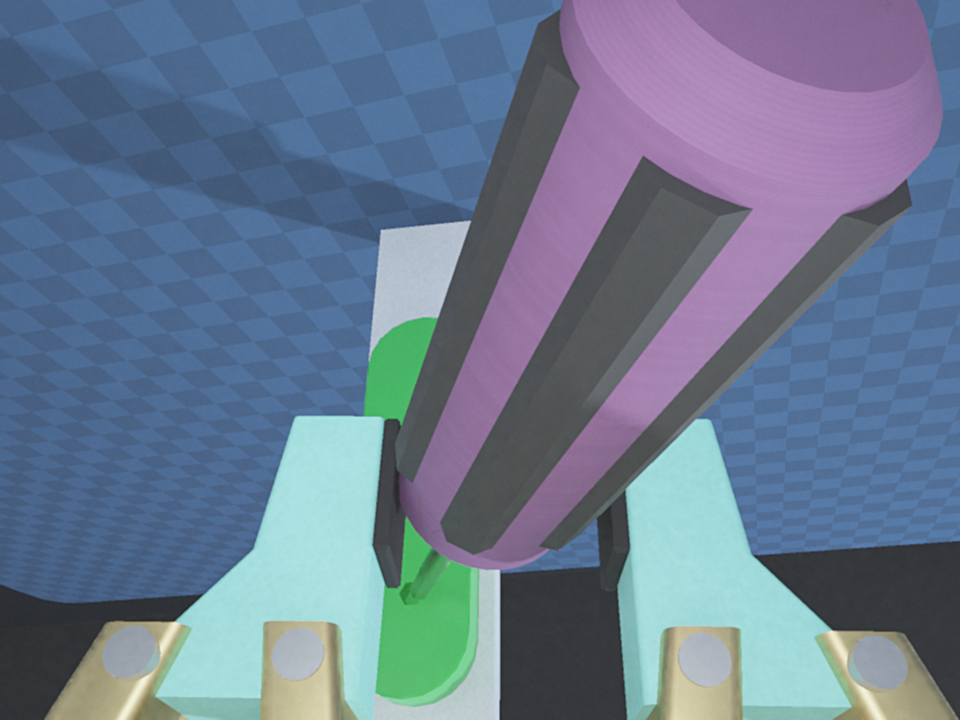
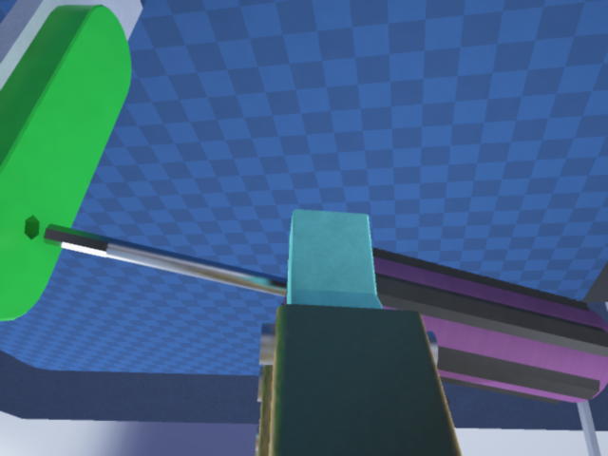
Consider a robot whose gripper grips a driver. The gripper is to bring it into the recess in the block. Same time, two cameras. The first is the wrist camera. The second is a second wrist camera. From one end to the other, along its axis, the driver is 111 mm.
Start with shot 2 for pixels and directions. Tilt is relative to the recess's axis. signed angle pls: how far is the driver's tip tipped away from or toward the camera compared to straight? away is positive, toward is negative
-20°
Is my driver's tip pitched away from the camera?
No.
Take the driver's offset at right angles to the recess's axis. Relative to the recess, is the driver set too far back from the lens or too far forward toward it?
Too far back from the lens, 1.4 mm.
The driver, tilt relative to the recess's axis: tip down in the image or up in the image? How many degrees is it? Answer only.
Up, 12°
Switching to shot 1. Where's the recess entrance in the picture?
(411, 593)
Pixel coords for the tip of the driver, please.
(419, 590)
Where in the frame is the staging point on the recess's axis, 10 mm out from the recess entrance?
(395, 575)
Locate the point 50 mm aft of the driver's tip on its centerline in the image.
(494, 468)
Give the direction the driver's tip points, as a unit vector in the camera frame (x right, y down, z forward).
[-0.23, 0.50, 0.84]
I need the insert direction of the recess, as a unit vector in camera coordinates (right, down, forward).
[0.17, 0.50, 0.85]
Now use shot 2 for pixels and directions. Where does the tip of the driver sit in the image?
(46, 233)
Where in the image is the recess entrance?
(32, 227)
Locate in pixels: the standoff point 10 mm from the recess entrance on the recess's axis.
(90, 229)
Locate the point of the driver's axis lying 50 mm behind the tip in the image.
(326, 296)
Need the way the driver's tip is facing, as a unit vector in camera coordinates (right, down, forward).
[-0.94, -0.24, -0.23]
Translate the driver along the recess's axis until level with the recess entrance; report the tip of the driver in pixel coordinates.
(37, 232)
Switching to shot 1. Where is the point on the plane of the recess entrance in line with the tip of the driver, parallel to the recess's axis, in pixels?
(421, 592)
